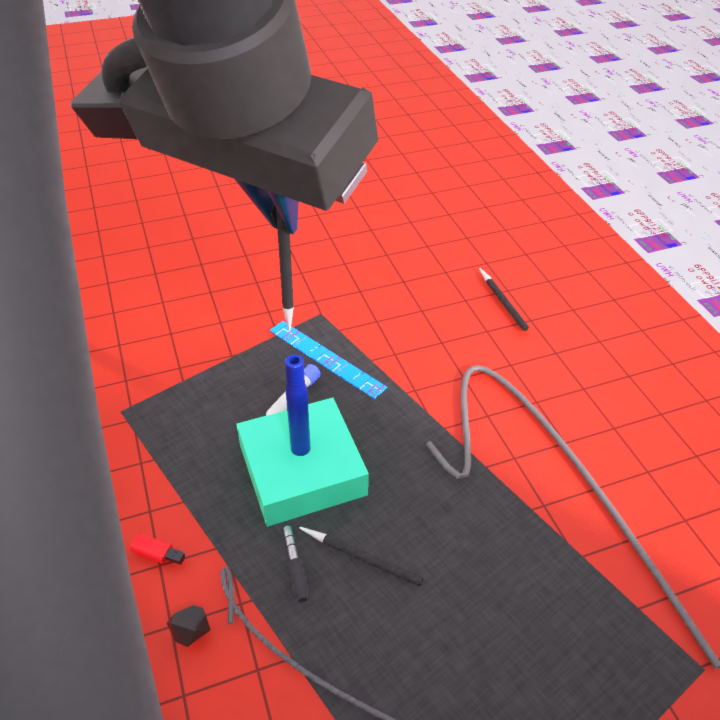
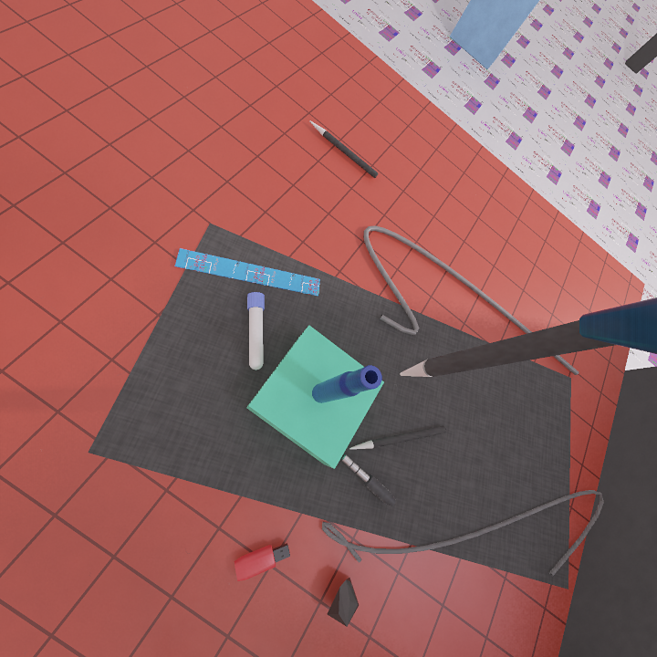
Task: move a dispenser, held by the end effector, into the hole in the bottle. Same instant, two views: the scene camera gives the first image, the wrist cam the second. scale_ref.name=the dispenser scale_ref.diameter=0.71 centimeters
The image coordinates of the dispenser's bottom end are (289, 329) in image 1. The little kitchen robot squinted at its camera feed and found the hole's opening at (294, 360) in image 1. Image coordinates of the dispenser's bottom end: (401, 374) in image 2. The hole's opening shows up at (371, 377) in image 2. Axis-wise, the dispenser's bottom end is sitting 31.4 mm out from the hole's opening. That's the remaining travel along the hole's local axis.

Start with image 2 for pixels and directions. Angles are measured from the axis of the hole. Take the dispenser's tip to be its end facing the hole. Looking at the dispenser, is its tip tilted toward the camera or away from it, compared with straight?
toward
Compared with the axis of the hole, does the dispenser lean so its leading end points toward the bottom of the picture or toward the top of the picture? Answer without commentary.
up
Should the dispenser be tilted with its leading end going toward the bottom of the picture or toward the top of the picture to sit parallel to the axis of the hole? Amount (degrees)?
2° down
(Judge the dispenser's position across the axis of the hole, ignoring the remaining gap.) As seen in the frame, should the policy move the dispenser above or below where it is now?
Above
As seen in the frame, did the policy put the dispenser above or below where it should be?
Below
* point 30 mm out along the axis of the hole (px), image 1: (291, 328)
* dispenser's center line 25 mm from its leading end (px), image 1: (287, 302)
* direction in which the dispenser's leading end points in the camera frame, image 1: [-0.03, 0.67, 0.74]
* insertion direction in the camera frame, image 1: [-0.02, 0.70, 0.71]
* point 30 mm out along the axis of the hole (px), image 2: (398, 368)
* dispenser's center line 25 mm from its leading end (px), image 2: (436, 366)
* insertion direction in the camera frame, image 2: [-0.28, 0.28, 0.92]
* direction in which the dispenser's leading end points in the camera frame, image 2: [-0.32, 0.25, 0.91]
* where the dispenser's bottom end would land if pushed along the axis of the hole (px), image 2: (372, 382)
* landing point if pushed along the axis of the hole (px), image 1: (291, 363)
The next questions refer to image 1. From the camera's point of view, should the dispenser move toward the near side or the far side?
Toward the far side.
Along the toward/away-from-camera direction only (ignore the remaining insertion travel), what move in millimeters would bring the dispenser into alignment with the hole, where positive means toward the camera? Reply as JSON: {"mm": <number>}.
{"mm": -2}
